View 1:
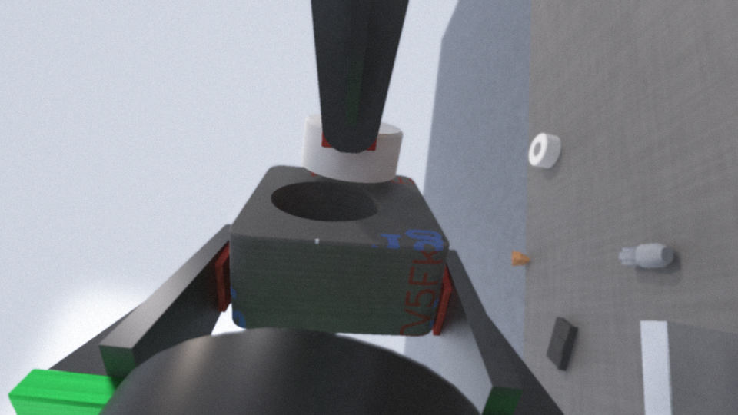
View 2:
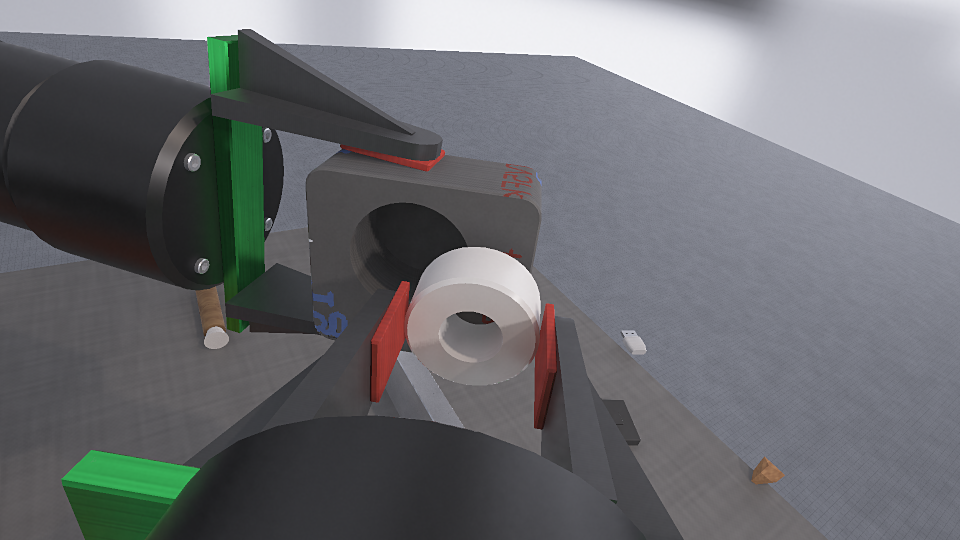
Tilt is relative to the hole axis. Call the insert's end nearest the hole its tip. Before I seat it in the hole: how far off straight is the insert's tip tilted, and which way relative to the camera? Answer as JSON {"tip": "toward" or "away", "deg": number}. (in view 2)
{"tip": "toward", "deg": 2}
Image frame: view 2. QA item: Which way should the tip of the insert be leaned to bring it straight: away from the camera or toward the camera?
The tip should be leaned 2° away from the camera.
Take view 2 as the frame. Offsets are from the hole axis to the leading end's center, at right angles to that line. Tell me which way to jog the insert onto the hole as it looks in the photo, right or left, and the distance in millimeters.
Left, 21.5 millimeters
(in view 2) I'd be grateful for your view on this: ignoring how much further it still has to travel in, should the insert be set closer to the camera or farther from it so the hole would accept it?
closer
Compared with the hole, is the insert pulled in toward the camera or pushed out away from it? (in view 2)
Pushed out
